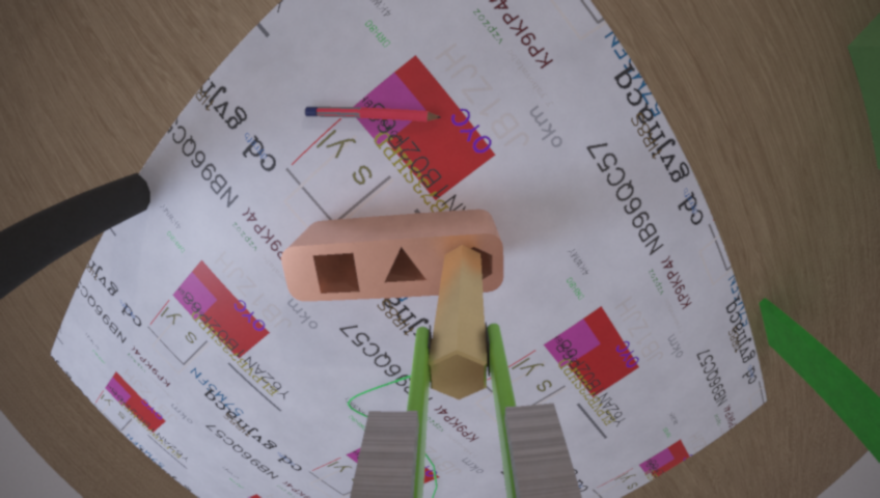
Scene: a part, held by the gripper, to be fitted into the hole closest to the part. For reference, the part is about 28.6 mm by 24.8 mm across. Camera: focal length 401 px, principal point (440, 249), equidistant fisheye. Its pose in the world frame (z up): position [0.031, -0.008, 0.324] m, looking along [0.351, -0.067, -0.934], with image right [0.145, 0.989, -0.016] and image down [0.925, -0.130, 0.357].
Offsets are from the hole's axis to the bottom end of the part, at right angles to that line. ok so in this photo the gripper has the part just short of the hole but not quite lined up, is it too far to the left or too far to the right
too far to the left
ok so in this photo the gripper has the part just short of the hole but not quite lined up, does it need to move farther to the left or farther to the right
farther to the right
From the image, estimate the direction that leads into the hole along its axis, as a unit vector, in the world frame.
[0.00, 0.00, -1.00]
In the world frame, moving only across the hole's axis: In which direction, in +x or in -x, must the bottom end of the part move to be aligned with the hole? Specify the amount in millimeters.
+x, 3.3 mm
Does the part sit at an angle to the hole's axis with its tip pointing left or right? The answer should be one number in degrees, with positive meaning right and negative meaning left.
3.0
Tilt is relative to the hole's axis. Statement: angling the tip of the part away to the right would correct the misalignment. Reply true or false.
false
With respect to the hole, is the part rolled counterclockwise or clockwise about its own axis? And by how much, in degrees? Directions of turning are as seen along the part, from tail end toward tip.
Clockwise, 0.9°
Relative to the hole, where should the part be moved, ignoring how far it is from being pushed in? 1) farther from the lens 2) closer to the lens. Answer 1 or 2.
1
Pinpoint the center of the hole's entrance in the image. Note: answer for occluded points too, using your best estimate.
(474, 265)
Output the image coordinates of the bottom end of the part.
(462, 263)
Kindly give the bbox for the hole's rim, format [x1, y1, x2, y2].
[456, 247, 492, 282]
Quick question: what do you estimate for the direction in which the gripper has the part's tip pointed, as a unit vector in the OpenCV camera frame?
[0.07, -0.36, 0.93]
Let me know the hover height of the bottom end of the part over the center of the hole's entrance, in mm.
0.7 mm
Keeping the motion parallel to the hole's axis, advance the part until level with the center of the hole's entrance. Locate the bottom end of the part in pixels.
(462, 262)
